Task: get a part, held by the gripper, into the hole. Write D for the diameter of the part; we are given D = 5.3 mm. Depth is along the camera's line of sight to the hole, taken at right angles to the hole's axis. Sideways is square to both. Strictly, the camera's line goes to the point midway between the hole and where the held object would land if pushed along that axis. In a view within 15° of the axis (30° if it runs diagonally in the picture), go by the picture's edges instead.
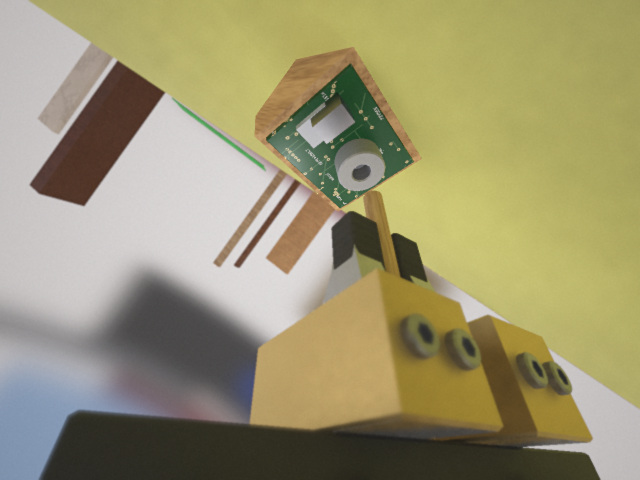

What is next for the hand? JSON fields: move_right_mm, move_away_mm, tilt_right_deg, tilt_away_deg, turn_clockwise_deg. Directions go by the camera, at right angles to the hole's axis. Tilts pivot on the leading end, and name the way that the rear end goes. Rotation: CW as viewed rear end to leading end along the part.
{"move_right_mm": -0.7, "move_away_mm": -1.0, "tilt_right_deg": 6, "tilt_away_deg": 1, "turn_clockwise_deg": 0}
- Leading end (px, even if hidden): (372, 196)
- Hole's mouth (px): (361, 173)
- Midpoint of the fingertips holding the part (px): (375, 235)
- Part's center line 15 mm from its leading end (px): (380, 237)
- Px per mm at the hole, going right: 3.4
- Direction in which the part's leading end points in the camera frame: [0.00, -0.78, 0.63]
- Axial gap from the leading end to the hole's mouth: 10 mm
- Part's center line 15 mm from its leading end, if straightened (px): (386, 236)
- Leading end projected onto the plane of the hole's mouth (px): (364, 174)
